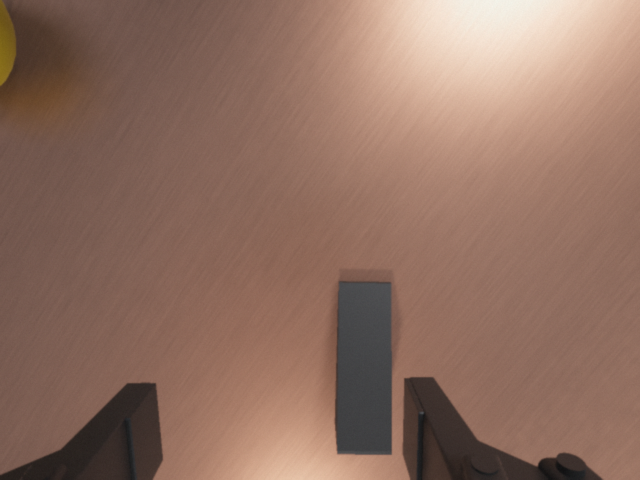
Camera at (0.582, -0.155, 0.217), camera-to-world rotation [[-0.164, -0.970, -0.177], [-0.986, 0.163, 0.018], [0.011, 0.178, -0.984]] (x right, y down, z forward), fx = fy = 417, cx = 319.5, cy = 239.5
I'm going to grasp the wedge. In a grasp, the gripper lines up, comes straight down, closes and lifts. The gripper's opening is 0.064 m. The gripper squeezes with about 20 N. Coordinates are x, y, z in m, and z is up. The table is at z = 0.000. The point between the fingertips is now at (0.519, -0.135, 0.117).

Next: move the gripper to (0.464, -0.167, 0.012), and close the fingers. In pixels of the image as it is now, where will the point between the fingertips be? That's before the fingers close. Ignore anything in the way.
(374, 383)

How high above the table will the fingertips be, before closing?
0.012 m

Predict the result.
It's held firmly, and lifts cleanly.
